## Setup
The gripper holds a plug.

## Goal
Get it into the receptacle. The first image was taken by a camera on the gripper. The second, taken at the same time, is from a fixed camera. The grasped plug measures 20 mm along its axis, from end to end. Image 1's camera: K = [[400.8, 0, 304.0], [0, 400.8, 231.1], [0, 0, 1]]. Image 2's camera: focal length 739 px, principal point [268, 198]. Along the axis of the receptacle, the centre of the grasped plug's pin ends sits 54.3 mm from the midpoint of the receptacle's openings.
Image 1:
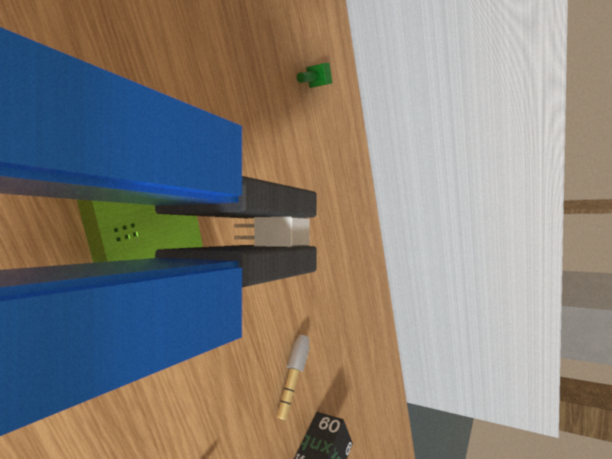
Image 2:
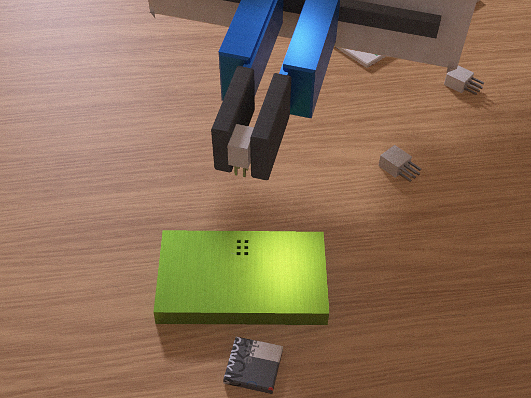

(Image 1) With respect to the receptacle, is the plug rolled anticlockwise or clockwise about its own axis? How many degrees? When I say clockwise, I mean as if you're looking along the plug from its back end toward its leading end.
clockwise, 15°
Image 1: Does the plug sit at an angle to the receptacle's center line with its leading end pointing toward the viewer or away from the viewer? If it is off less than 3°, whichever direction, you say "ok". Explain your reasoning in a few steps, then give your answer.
Leading end at [242, 231]
10 mm back along its center line: [270, 231]
If it were straight, that would be at [268, 231]
The difference has a component of 2.0 px away from the viewer
At about 2.06 px/mm, that's 2.0 / 2.06 = 1.0 mm
Its back end leans asin(1.0 / 10) = 6° that way, so its leading end points toward the viewer
=> toward
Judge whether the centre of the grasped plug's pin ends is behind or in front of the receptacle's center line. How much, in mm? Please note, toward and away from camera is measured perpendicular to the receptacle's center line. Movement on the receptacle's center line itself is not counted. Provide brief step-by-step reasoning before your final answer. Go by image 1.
Image 1: leading end at [242, 231], receptacle at [126, 232]
Image 2: leading end at [242, 168], receptacle at [242, 247]
Let g be the gap along the axis, d the offset away from image 1's camera, and s the offset downward in image 1
s ≈ -0.8 mm
In image 1 it looks 32.0 mm out along the axis: 0.56 g + 0.83 d = 32.0
In image 2 it looks 31.7 mm out along the axis: 0.61 g - 0.76 d + 0.23 s = 31.7
Solving: g = 54.5 mm, d = 1.8 mm
=> behind, 1.8 mm
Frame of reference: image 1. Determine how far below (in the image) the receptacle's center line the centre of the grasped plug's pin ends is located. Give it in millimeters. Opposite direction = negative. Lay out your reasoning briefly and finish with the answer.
Leading end at [242, 231], receptacle at [126, 232]
Gap along the axis ≈ 54.3 mm
Pushed straight in, it lands at [130, 230]
Its miss has a component of 2.1 px toward the top of the picture
Scale that way ≈ 2.69 px/mm
Offset = 2.1 / 2.69 = 0.8 mm
=> -0.8
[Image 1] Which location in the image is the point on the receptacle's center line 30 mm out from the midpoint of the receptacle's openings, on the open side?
[182, 233]
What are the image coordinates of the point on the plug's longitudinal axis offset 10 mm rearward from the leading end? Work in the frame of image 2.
[242, 152]
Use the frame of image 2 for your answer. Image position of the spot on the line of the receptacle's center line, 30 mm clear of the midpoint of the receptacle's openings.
[242, 204]
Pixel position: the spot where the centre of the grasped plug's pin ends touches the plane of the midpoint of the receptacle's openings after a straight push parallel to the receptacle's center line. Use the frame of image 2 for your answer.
[243, 250]
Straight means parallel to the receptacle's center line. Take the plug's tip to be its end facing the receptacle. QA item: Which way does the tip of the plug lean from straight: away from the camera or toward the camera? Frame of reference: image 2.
The tip leans 5° away from the camera.
